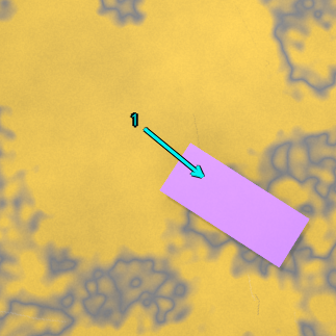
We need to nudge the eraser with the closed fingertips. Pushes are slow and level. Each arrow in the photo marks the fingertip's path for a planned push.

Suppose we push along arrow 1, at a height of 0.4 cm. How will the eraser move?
It slides along with almost no turn.
